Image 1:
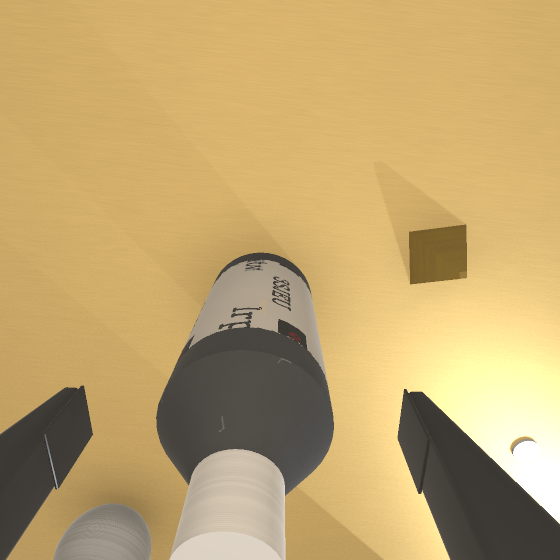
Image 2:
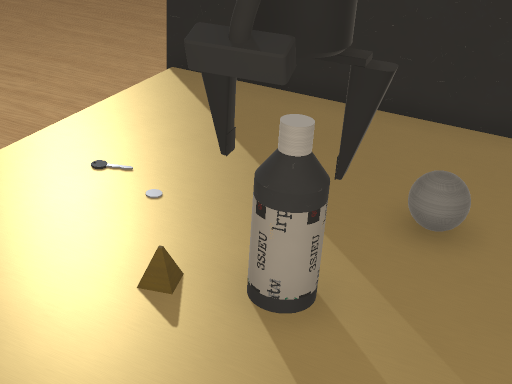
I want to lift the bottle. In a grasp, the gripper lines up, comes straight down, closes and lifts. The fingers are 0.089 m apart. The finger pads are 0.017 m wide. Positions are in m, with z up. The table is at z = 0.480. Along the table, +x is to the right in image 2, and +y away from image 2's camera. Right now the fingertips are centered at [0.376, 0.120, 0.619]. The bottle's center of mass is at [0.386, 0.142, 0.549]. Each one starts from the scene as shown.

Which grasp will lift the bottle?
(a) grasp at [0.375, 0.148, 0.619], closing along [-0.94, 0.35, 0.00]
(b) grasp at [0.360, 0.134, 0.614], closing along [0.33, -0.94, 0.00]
(a)

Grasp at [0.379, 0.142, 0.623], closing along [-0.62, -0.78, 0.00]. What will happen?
It's held firmly, and lifts cleanly.

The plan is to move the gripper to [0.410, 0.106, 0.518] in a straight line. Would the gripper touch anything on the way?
Yes.

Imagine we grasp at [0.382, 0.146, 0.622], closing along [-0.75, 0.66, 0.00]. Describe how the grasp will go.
It's held firmly, and lifts cleanly.

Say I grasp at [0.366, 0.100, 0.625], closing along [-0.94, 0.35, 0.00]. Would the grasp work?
No.

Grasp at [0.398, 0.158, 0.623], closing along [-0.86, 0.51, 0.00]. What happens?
It slips out as the fingers close.

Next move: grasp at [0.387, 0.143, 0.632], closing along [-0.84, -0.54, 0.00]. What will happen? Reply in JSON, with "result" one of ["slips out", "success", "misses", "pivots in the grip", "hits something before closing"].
{"result": "success"}

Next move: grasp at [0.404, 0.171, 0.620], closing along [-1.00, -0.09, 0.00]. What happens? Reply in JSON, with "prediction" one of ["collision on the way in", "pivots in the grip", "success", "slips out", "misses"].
{"prediction": "misses"}

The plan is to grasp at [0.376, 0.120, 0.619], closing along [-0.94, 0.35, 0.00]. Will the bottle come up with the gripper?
No.

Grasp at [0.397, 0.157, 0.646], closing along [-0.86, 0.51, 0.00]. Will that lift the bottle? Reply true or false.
false

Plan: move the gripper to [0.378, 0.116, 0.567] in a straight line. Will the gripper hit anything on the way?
No.

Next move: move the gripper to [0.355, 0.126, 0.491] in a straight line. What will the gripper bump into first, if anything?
The bottle
